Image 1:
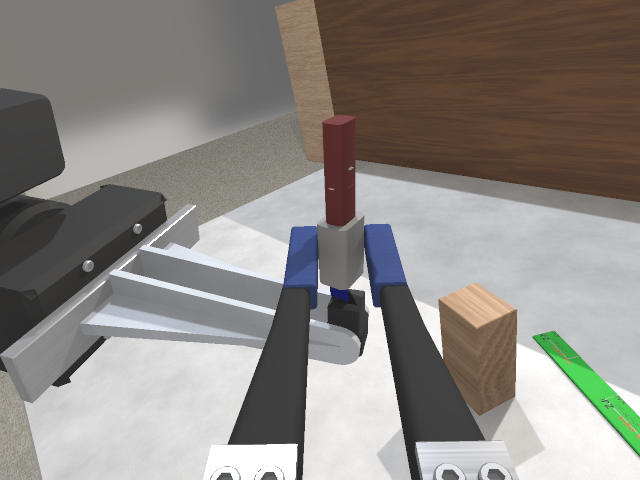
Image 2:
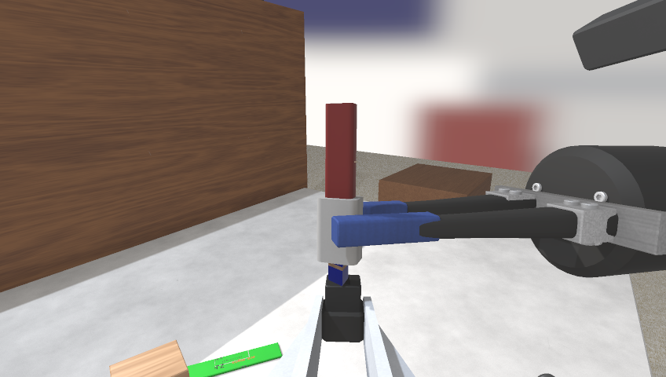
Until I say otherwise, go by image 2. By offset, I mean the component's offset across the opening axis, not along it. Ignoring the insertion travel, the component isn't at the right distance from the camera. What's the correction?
Move it farther from the camera.
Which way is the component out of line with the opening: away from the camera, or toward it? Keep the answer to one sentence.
It is out of line toward the camera.
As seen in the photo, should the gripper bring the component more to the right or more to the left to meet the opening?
It should bring it more to the right.
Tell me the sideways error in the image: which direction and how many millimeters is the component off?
Left, 1.6 mm
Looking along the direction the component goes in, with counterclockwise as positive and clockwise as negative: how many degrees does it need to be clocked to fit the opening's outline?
17°
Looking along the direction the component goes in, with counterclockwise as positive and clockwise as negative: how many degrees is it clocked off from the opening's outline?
-17°
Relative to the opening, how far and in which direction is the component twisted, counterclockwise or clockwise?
It's twisted 17° clockwise.
